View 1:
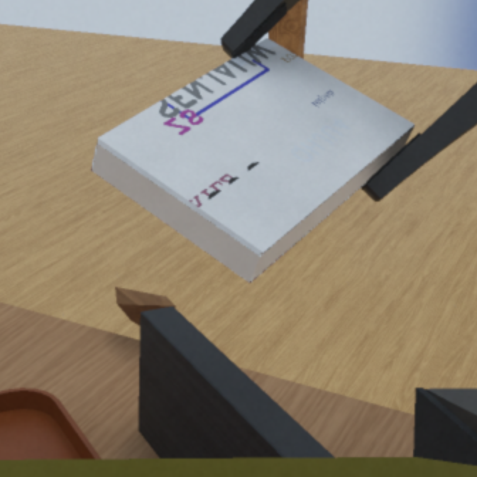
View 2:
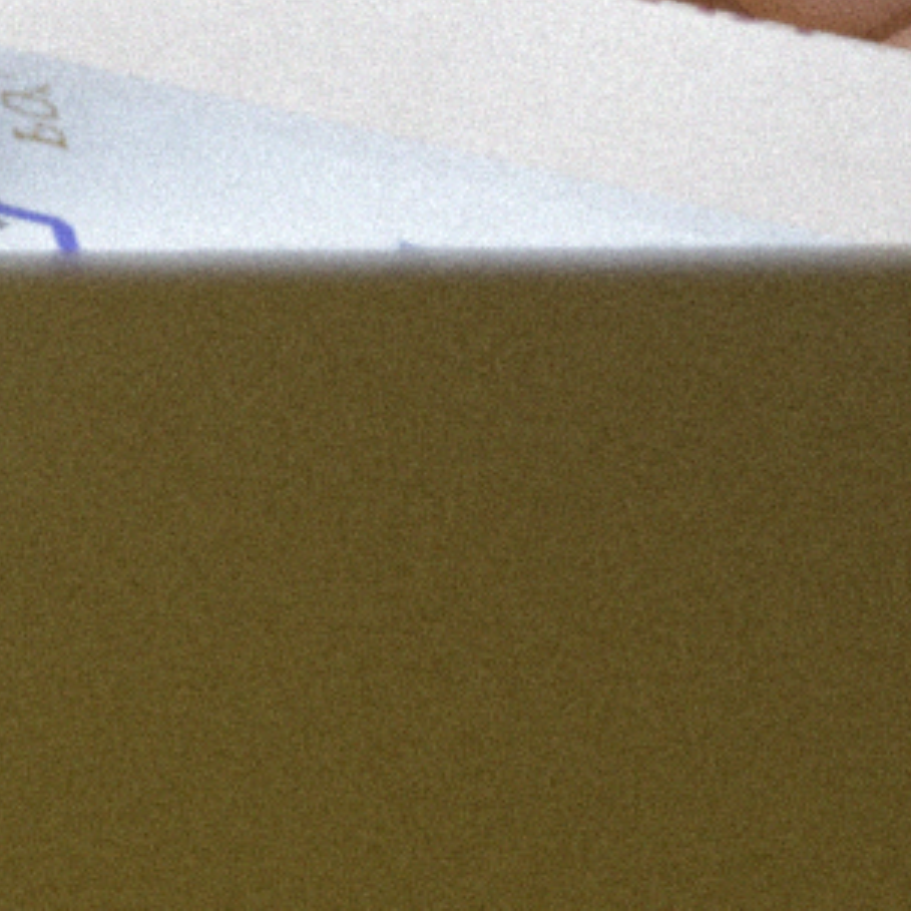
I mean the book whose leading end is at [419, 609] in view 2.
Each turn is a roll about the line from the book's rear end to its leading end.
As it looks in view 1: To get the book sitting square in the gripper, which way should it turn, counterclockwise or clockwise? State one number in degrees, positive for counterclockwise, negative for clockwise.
-15

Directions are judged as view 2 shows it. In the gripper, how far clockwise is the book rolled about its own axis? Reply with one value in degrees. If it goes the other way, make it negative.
15
